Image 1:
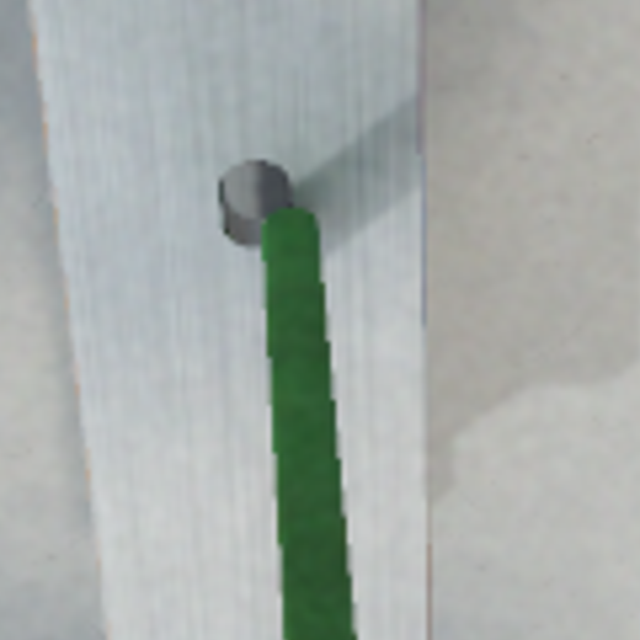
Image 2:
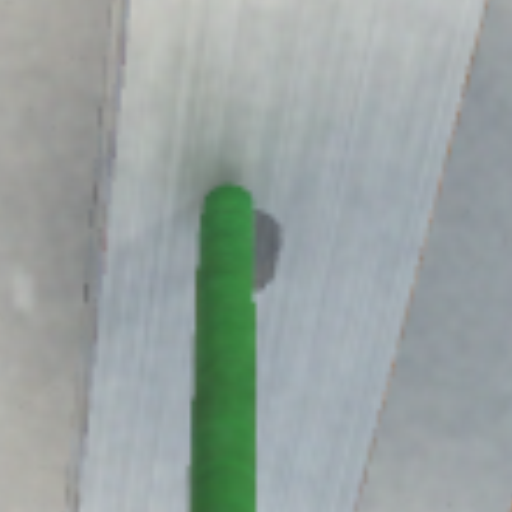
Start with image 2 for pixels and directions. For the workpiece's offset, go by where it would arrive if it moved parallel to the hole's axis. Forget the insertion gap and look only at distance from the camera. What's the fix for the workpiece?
Move it away from the camera.
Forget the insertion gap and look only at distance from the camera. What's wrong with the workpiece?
Too close to the camera.
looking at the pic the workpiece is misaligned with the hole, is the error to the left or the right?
to the left
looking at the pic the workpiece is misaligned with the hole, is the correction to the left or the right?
to the right
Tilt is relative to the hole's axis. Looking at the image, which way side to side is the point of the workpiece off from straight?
Right
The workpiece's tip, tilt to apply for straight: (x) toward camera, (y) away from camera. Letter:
x
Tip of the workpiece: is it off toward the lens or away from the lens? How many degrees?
Away from the lens, 3°
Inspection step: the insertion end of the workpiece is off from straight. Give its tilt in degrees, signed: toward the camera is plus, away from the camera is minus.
-3°
